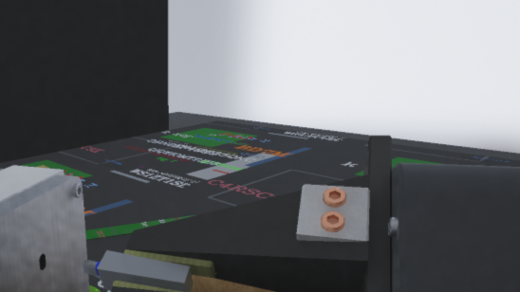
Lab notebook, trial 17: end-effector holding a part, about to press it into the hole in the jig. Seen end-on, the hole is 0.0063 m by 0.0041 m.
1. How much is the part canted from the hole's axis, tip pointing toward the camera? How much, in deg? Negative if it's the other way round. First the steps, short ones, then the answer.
If it were straight, the part would be seen about 63° from end-on
It's seen about 62° from end-on
Its tail end leans 63 - 62 = 1° toward the camera, so its tip points away from the camera
Final answer: -1
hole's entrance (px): x=42, y=261
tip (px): x=86, y=266
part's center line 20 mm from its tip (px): x=139, y=275
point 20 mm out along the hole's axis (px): x=91, y=271
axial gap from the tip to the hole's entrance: 18.1 mm
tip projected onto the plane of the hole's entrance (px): x=42, y=258
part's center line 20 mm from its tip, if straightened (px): x=140, y=276
